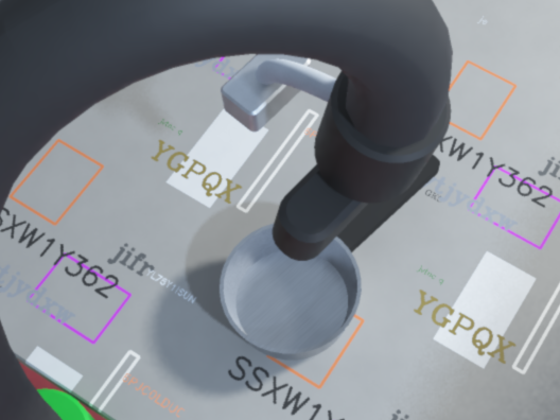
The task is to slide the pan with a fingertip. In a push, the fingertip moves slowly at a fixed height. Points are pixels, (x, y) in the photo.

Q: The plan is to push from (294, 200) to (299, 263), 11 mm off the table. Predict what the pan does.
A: It slides along with almost no turn.
